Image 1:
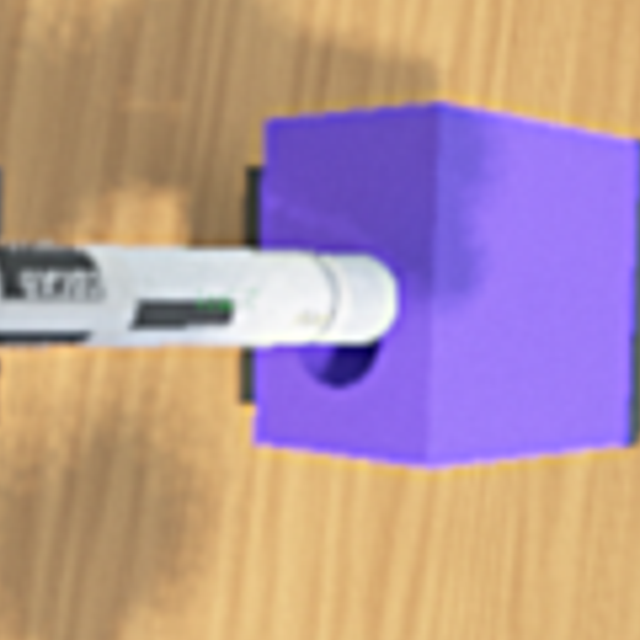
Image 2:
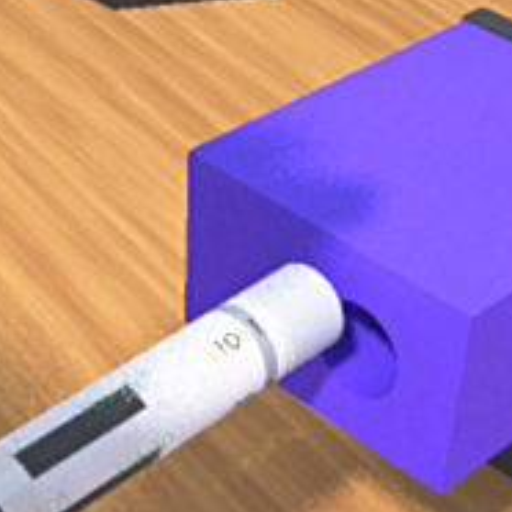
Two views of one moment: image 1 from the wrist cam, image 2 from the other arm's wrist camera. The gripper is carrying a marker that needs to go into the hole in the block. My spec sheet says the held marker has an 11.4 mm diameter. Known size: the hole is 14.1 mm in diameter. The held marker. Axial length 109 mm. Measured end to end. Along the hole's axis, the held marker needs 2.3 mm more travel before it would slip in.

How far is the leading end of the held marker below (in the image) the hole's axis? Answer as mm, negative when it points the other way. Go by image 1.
-5.6
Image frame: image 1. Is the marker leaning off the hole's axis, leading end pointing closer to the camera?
Yes
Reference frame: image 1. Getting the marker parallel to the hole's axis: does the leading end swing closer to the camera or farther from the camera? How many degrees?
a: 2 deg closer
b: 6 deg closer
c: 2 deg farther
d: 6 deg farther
c
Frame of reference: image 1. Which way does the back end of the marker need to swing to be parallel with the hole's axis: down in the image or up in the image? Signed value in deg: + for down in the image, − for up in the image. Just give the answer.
-1
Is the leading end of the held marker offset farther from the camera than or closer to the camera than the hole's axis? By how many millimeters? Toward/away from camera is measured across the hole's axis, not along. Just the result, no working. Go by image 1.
Closer, 5.8 mm
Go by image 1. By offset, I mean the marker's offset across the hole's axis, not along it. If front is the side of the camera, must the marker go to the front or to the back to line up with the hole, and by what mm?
To the back, 5.8 mm.
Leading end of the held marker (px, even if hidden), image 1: (363, 298)
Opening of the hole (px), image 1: (337, 338)
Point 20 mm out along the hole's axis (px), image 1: (246, 339)
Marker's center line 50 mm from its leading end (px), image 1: (91, 296)
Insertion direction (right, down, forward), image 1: [0.77, 0.01, 0.64]
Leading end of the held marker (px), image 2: (314, 301)
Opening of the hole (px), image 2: (356, 349)
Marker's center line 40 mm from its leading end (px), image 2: (74, 454)
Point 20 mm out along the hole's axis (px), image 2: (245, 418)
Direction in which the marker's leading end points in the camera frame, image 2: [0.70, -0.48, 0.53]
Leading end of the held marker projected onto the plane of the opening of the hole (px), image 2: (326, 294)
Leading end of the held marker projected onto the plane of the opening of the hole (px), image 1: (373, 298)
